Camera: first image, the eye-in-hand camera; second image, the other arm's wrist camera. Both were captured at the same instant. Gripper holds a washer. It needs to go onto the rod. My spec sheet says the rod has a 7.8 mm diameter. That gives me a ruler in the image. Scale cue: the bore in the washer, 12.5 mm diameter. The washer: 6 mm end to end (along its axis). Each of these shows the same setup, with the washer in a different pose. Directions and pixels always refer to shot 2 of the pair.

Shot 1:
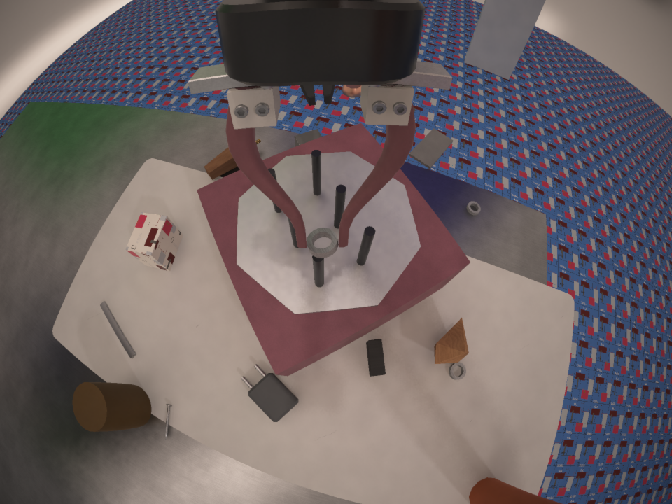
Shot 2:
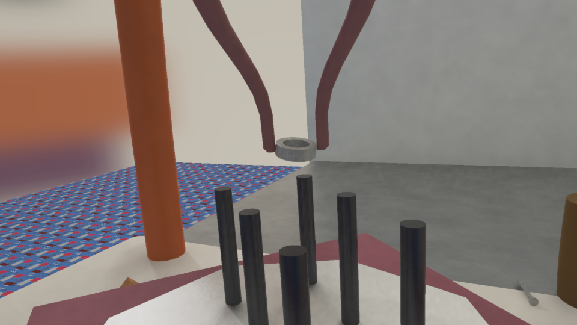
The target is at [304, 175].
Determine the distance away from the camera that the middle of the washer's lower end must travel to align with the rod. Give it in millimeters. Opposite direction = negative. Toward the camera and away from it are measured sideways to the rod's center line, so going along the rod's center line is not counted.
2.9
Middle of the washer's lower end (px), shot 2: [295, 155]
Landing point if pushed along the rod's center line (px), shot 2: [296, 177]

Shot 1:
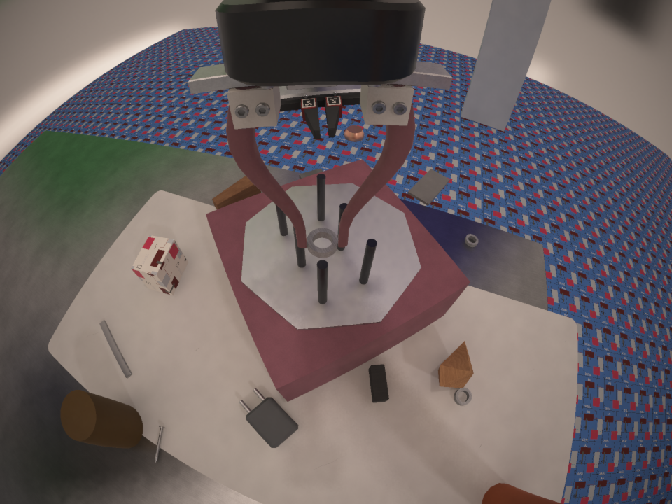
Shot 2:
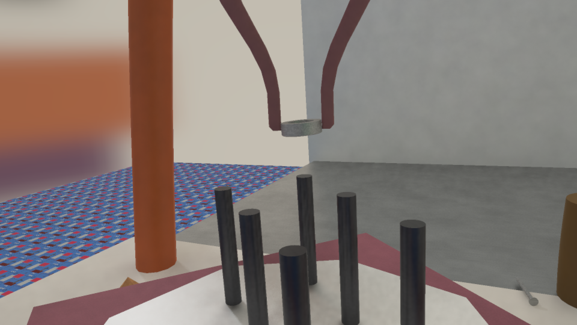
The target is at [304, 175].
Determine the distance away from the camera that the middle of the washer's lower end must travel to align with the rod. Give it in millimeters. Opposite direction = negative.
1.0
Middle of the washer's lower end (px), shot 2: [302, 133]
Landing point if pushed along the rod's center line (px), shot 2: [304, 176]

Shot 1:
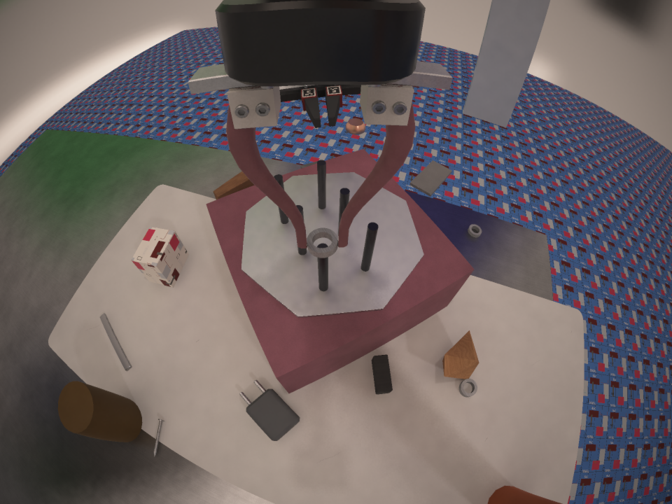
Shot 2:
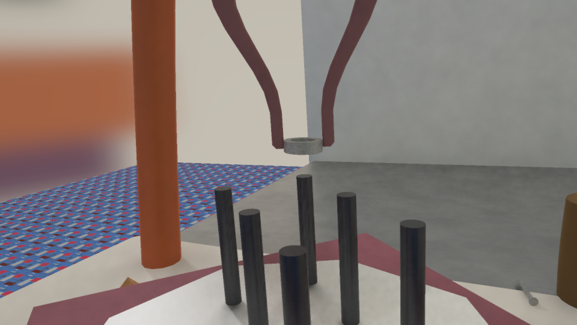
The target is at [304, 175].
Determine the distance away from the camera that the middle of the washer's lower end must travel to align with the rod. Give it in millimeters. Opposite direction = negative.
-6.0
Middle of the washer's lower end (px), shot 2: [303, 151]
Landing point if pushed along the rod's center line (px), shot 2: [304, 173]

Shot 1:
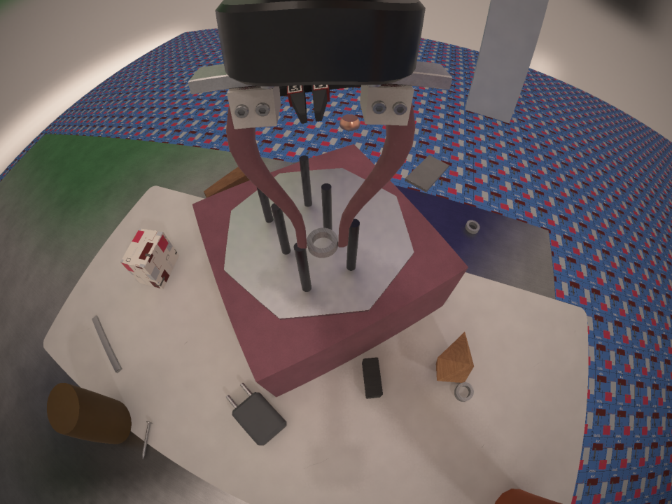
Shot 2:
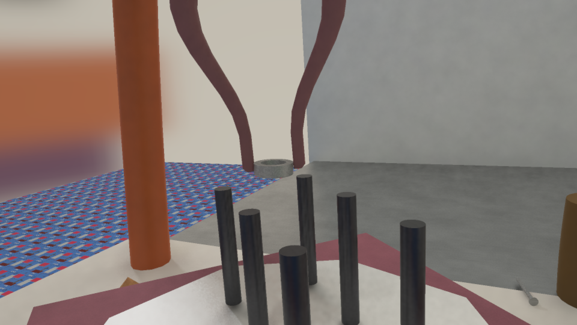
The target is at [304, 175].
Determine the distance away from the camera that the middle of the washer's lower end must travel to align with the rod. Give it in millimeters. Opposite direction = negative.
-2.0
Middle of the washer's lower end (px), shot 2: [273, 174]
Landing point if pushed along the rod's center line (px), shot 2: [274, 176]
